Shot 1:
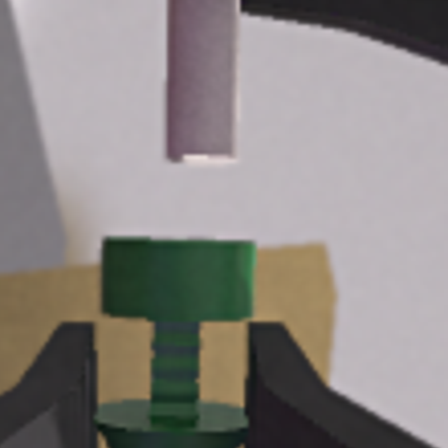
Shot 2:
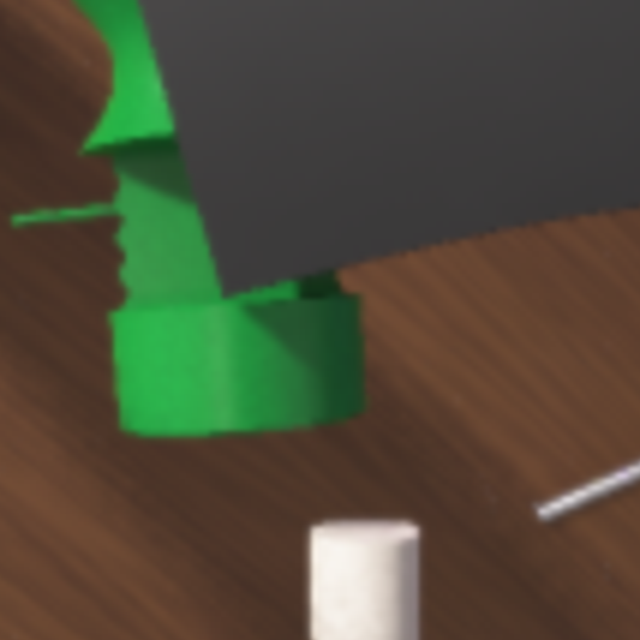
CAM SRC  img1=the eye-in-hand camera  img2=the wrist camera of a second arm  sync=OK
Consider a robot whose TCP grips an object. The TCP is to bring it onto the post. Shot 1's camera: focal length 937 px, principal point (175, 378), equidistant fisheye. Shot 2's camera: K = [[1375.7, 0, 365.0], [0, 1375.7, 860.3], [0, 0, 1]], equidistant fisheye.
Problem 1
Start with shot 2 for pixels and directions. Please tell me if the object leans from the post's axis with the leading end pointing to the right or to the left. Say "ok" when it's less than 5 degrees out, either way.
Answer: ok

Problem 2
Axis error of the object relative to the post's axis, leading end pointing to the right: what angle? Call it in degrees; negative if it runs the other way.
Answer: 3

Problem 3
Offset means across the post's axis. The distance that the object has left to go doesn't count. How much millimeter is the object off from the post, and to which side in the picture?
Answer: 8.7 mm to the left

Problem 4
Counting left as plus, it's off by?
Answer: 8.7 mm

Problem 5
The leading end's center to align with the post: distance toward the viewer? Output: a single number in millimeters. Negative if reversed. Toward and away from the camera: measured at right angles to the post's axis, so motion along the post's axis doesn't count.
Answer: 2.4
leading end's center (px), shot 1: (178, 238)
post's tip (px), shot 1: (201, 160)
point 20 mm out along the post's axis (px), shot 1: (197, 348)
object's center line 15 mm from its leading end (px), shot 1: (174, 368)
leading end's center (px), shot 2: (243, 419)
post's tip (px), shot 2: (365, 531)
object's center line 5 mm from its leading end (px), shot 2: (239, 351)
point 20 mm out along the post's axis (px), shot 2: (365, 255)
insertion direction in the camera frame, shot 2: [0.00, 0.90, 0.43]
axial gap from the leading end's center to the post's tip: 8.1 mm
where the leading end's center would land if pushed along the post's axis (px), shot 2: (246, 526)
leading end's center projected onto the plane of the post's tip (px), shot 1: (180, 168)

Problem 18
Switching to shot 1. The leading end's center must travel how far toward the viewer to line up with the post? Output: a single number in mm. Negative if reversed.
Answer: 8.7

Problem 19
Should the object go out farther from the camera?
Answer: No

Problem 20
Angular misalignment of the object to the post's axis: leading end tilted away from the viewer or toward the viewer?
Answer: toward
